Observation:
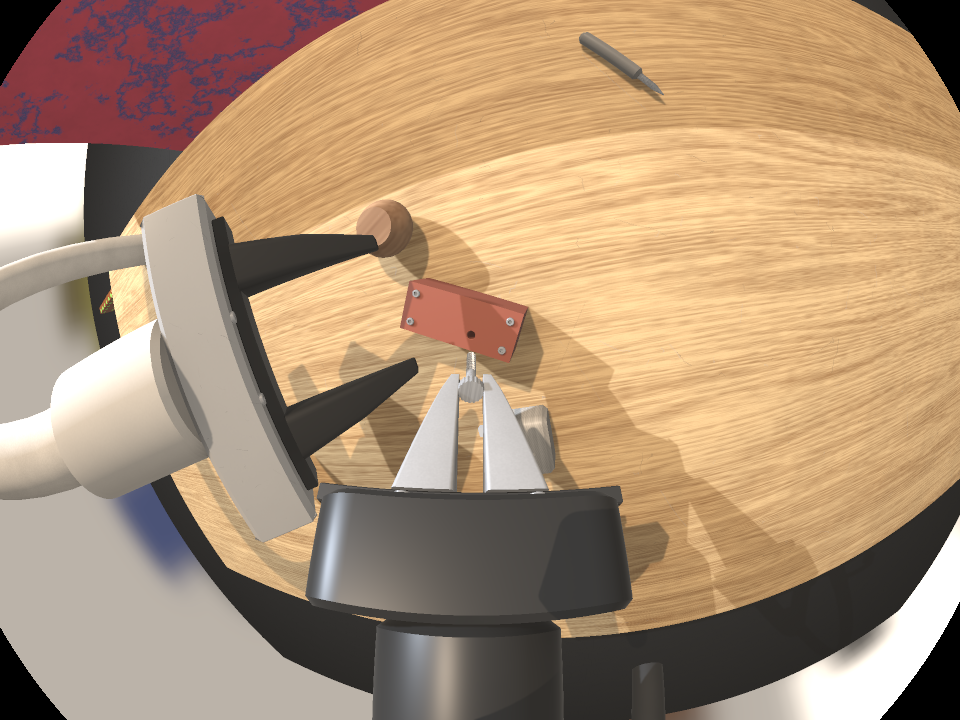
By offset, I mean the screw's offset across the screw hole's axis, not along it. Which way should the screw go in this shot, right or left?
It should go left.

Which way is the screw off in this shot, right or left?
It's off to the right.

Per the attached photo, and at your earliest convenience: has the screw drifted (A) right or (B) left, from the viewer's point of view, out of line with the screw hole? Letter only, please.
A

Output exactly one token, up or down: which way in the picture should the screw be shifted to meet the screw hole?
up

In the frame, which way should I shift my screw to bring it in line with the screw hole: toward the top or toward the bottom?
top

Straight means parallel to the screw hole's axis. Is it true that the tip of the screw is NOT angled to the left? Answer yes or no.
no

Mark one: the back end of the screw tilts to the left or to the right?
right

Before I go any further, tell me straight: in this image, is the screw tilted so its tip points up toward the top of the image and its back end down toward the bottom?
Yes
